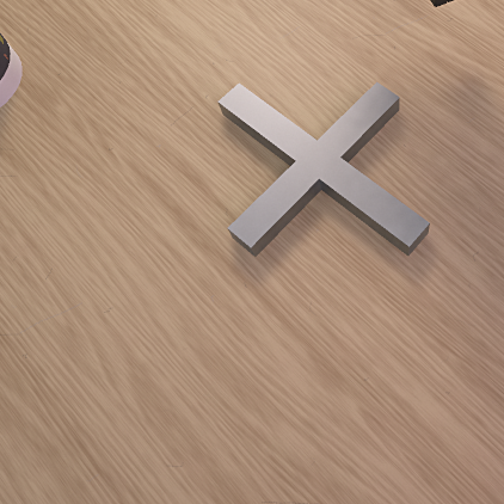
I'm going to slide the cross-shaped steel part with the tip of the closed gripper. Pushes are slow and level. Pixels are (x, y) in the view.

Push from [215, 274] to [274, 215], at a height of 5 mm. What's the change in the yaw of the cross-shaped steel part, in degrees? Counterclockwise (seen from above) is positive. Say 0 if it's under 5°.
0
